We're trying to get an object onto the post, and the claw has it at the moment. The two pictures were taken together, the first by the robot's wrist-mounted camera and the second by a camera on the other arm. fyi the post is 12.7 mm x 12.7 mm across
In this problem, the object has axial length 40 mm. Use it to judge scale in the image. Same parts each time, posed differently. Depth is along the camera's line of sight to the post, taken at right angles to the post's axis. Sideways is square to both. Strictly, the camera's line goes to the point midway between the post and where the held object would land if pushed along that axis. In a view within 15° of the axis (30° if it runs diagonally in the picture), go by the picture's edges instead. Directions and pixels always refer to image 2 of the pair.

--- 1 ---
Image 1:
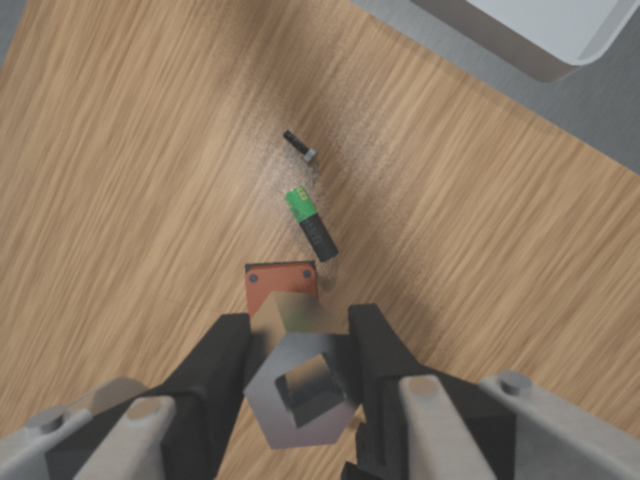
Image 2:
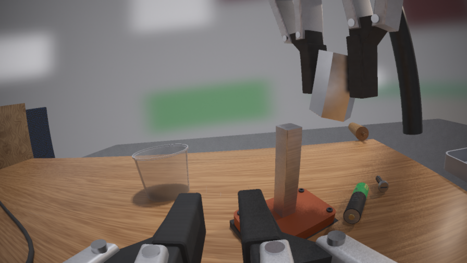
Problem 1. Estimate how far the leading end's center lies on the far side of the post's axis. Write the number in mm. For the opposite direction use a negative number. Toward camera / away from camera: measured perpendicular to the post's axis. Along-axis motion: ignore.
12
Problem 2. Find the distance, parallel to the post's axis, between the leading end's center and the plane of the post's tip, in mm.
7 mm

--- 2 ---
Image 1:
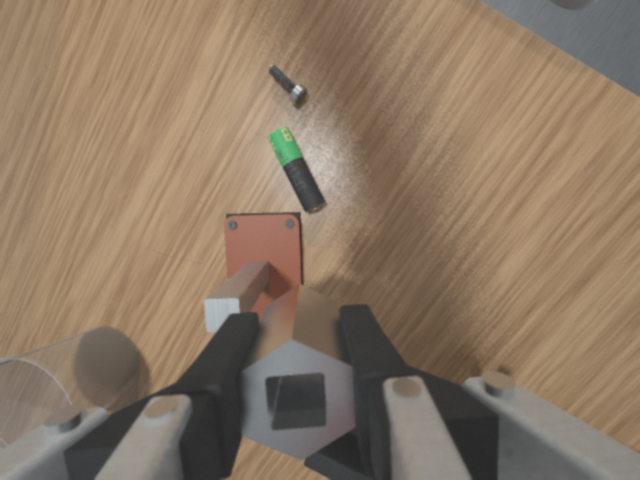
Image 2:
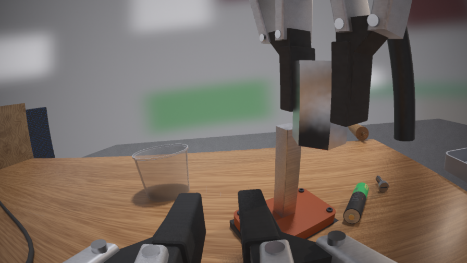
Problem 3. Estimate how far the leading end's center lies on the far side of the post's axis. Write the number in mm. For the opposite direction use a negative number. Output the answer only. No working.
-24
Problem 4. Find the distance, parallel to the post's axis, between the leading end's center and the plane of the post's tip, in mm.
0 mm

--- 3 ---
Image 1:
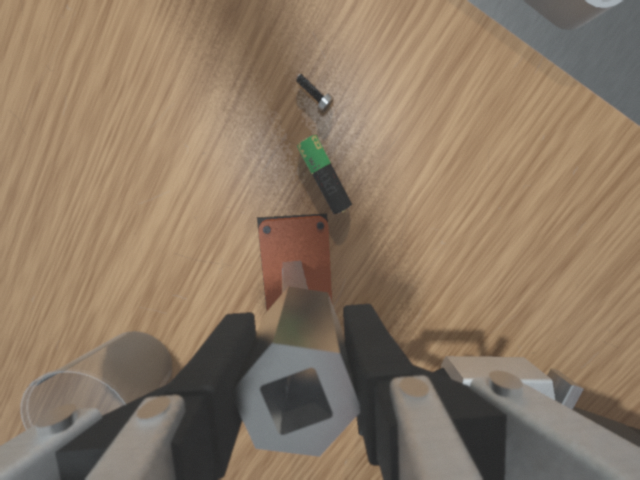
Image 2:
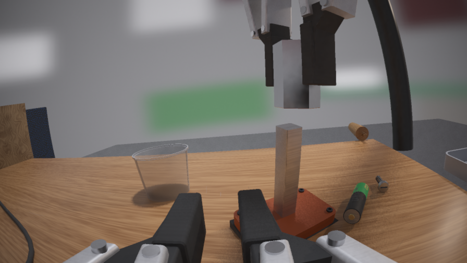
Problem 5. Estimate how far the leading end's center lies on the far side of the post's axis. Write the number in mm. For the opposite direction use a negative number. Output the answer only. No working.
2
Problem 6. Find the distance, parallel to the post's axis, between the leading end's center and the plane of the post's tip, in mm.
12 mm

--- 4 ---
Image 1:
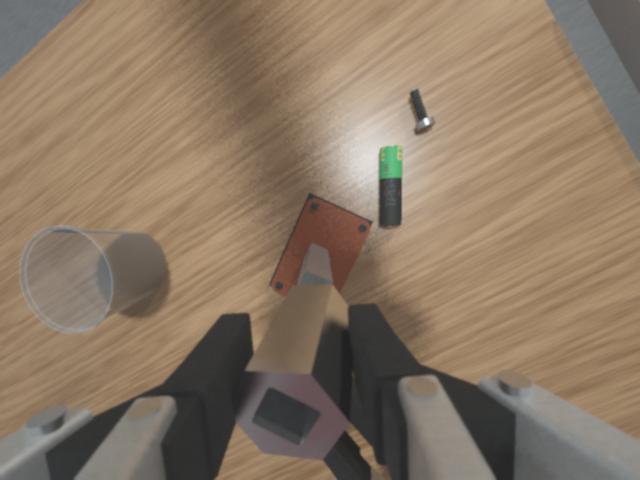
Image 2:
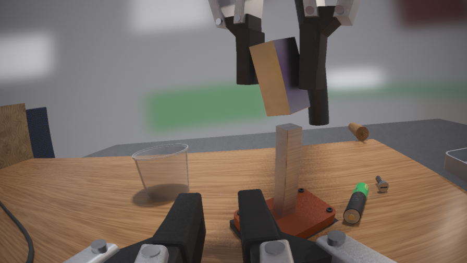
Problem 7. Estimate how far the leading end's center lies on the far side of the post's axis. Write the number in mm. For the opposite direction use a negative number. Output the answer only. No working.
-5
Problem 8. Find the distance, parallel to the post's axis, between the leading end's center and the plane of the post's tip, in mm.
12 mm

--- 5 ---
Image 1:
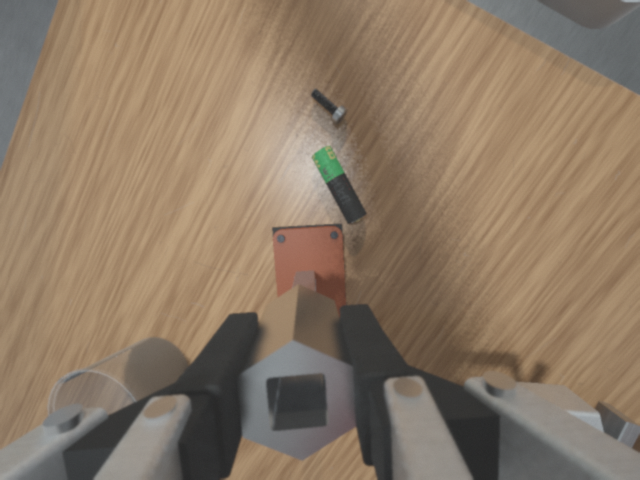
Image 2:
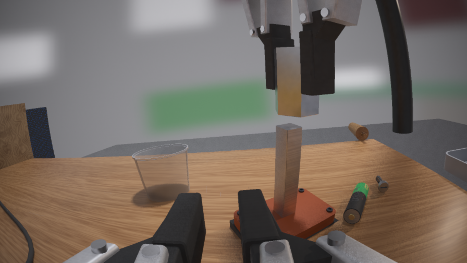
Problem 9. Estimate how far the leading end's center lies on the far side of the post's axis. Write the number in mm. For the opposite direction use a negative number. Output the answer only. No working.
3
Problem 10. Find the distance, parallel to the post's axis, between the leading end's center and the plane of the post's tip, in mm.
9 mm
